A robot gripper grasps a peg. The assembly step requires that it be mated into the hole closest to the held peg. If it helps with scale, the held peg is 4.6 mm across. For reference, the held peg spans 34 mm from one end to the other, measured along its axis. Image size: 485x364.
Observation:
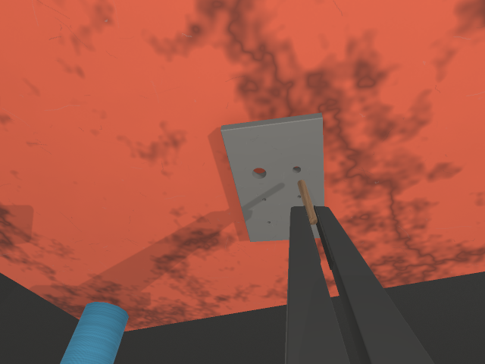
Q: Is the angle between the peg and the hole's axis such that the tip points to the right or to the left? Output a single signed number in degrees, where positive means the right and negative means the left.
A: -6

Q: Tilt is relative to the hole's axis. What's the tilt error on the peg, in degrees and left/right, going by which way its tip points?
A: 6° left

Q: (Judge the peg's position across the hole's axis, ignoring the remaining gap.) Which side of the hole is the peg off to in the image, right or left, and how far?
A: Right, 2.0 mm

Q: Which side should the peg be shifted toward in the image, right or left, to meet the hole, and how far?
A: Left, 2.0 mm

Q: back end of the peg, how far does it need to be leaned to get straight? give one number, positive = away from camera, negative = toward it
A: +9°

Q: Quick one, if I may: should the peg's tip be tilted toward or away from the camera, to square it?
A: Toward

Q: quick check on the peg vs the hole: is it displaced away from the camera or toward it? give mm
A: away from the camera, 2.5 mm

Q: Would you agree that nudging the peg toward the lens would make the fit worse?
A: No
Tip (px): (301, 183)
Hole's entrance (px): (296, 169)
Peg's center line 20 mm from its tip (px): (307, 203)
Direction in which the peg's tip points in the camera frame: [0.00, -0.55, 0.84]
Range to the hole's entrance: 19.3 cm
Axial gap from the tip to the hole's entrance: 9.4 mm
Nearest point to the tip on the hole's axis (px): (297, 180)
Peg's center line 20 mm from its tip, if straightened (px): (303, 208)
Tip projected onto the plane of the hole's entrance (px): (300, 172)
